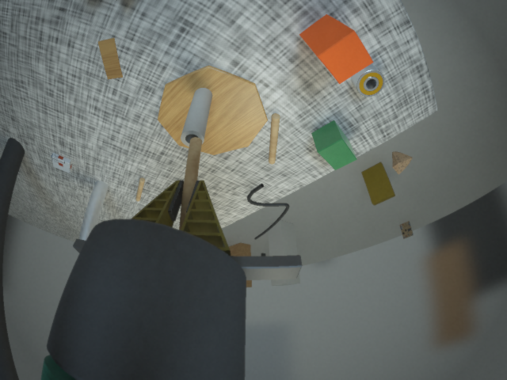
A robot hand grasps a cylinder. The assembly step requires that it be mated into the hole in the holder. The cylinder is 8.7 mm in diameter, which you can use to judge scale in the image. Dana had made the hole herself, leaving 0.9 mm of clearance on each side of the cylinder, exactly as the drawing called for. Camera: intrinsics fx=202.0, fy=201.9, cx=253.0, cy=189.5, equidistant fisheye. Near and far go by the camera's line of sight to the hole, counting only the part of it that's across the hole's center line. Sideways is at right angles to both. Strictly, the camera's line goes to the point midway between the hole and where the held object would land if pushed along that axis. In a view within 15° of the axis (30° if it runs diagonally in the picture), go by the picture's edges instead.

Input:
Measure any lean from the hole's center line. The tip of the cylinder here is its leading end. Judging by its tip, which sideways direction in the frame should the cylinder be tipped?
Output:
Right

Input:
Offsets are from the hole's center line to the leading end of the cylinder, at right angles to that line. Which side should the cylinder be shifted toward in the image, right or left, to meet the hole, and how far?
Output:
Left, 3 mm

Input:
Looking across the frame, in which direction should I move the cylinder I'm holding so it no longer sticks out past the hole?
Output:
To the left.

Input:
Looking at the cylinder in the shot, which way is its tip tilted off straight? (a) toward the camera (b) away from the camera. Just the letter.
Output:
a

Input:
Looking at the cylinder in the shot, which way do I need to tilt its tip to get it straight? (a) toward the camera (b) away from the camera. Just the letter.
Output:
b
